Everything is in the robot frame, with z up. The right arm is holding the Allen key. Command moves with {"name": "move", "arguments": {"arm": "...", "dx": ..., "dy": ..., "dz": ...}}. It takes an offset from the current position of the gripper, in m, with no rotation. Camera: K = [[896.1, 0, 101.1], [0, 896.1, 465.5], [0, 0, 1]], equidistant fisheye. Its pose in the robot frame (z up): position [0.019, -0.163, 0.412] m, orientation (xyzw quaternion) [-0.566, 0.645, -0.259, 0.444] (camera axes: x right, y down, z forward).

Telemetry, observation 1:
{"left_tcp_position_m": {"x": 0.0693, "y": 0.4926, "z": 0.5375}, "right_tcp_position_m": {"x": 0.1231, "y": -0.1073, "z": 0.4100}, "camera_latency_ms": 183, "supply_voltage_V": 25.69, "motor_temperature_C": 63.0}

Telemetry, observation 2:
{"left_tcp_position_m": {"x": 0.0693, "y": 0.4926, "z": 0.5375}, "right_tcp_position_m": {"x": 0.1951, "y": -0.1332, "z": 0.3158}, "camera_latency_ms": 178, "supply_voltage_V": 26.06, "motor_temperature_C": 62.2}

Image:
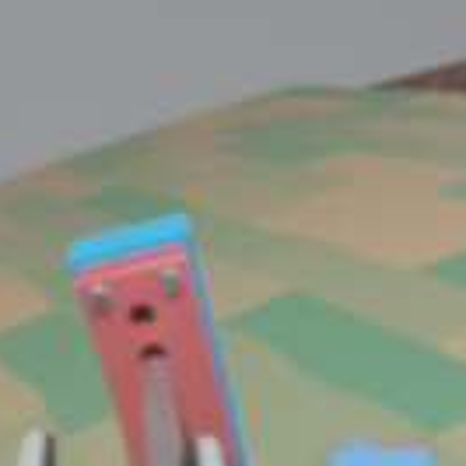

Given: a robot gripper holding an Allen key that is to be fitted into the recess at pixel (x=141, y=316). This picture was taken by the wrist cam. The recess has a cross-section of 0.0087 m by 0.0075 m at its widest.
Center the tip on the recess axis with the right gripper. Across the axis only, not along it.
{"name": "move", "arguments": {"arm": "right", "dx": 0.0000, "dy": 0.0005, "dz": 0.0141}}

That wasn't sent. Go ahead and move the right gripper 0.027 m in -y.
{"name": "move", "arguments": {"arm": "right", "dx": 0.0000, "dy": -0.0270, "dz": 0.0000}}
